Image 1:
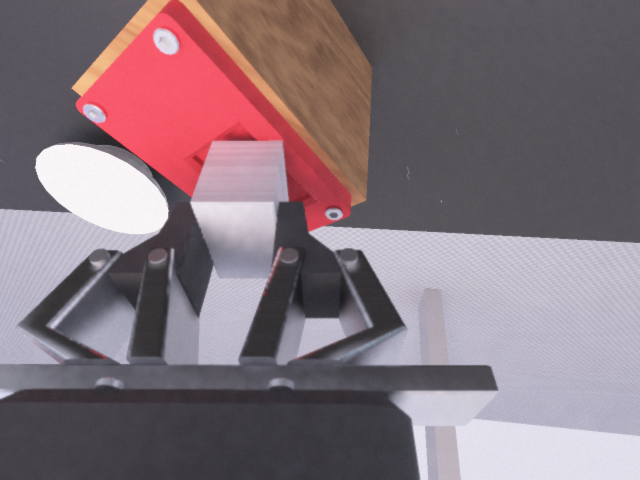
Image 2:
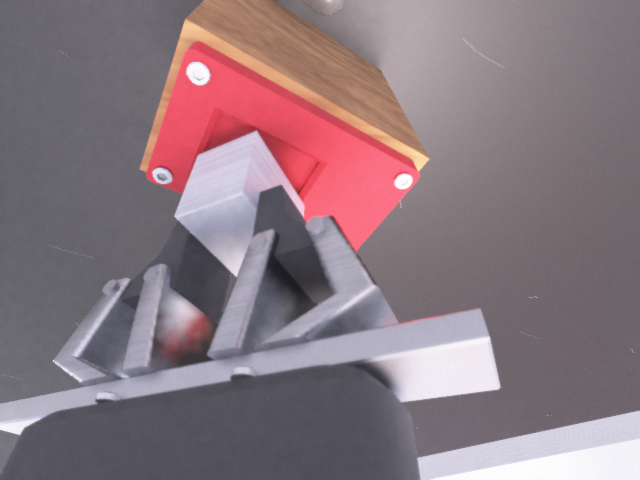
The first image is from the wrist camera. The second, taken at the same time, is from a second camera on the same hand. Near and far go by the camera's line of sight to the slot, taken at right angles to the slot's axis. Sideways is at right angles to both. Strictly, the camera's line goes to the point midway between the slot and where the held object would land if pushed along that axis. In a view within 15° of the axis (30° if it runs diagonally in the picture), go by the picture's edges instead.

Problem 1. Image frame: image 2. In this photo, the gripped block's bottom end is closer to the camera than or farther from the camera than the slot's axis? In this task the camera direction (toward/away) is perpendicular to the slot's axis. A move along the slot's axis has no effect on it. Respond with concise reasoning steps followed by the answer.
Image 2: leading end at [254, 180], slot at [256, 170]
Image 1: leading end at [255, 182], slot at [252, 181]
Let g be the gap along the axis, d the offset away from image 2's camera, and s the offset to the right in image 2
s ≈ -0.2 mm
In image 2 it looks 3.9 mm out along the axis: 0.52 g + 0.85 d = 3.9
In image 1 it looks -0.2 mm out along the axis: 0.72 g - 0.67 d - 0.19 s = -0.2
Solving: g = 2.5 mm, d = 3.1 mm
Answer: Farther
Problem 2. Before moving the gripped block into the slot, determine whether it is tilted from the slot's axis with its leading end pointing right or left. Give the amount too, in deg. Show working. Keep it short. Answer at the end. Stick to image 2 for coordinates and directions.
Leading end at [254, 180]
30 mm back along its center line: [242, 242]
If it were straight, that would be at [247, 234]
The difference has a component of 3.5 px left
At about 3.3 px/mm, that's 3.5 / 3.3 = 1.1 mm
Its back end leans asin(1.1 / 30) = 2° that way, so its leading end points right
Answer: 2° right
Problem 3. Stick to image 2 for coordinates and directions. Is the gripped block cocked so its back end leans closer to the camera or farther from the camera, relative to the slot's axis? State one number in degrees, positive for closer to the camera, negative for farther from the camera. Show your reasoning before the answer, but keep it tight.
Leading end at [254, 180]
30 mm back along its center line: [242, 242]
If it were straight, that would be at [247, 234]
The difference has a component of 8.6 px farther from the camera
At about 2.41 px/mm, that's 8.6 / 2.41 = 3.6 mm
Its back end leans asin(3.6 / 30) = 7° that way, so its leading end points closer to the camera
Answer: -7
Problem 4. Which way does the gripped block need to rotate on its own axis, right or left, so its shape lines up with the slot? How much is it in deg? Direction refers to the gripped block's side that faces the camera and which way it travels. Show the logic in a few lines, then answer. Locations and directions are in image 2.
Across its leading end, its midline runs from [229, 190] to [281, 171]
Matched to the slot, that would run from [243, 200] to [267, 159]
So it's rolled about 35° right
Answer: 35° left
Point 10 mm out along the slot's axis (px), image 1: [246, 200]
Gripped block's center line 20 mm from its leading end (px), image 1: [247, 220]
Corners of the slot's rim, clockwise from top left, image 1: [189, 161], [239, 128], [311, 200], [262, 222]
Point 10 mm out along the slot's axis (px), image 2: [254, 185]
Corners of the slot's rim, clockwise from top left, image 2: [218, 114], [320, 164], [287, 215], [193, 175]
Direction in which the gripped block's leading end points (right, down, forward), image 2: [0.01, -0.74, 0.67]
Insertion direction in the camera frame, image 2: [-0.05, -0.67, 0.74]
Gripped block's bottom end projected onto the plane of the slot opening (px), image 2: [255, 177]
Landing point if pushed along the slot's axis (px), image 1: [256, 177]
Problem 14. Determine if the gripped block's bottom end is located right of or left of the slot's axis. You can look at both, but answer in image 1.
Right
